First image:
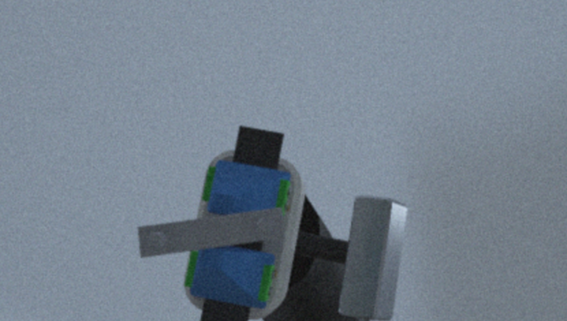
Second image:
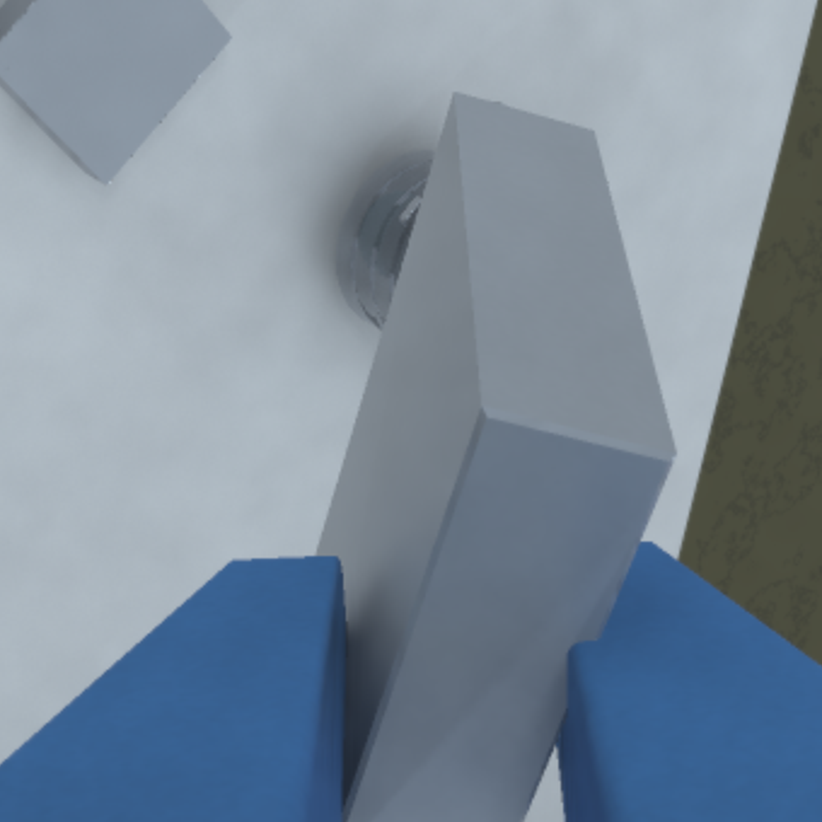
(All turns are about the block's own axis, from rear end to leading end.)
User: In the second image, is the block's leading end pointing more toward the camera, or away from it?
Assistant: Away

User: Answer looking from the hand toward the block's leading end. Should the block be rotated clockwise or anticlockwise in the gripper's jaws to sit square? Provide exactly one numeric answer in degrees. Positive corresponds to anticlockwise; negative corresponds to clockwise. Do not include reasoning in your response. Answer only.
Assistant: +18

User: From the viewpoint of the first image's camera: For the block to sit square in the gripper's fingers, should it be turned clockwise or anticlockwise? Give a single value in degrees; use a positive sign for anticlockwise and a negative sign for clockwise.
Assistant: -18

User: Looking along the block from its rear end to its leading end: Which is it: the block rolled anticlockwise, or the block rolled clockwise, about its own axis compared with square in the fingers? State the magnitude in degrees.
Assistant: 18 degrees clockwise

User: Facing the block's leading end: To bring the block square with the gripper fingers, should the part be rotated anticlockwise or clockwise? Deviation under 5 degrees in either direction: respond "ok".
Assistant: Clockwise
